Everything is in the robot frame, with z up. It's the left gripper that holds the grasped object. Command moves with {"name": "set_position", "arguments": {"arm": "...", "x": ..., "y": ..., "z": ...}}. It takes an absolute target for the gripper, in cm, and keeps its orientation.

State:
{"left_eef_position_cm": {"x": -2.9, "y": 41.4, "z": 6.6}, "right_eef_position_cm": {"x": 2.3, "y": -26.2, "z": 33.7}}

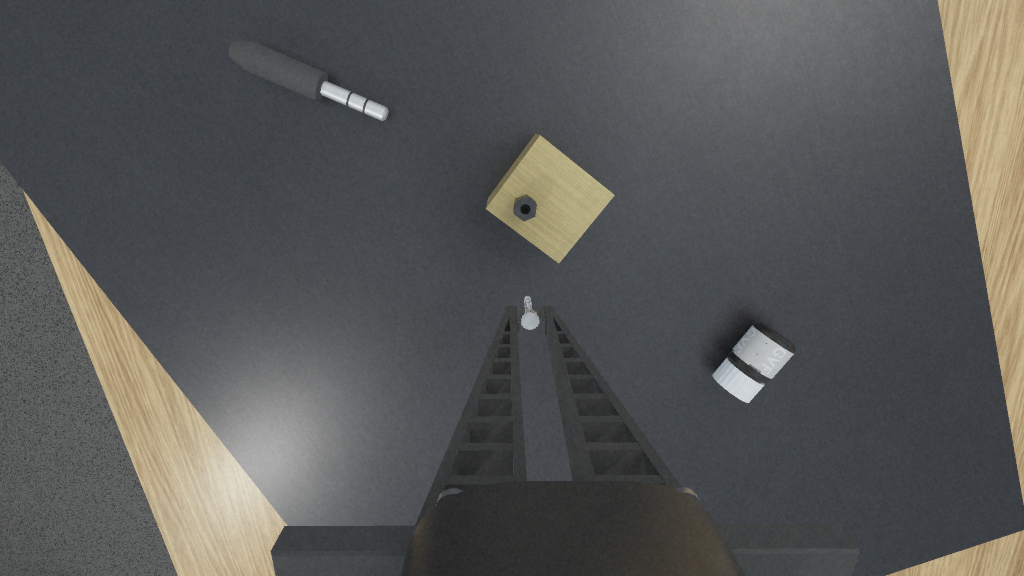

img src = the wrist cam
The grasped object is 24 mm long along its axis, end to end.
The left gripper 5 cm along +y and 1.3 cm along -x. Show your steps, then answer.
Now at {"x": -2.9, "y": 41.4, "z": 6.6}
Move by {"x": -1.3, "y": 5.0, "z": 0.0}
x: -2.9 - 1.3 = -4.2
y: 41.4 + 5.0 = 46.4
z: 6.6 + 0.0 = 6.6
Answer: {"name": "set_position", "arguments": {"arm": "left", "x": -4.2, "y": 46.4, "z": 6.6}}
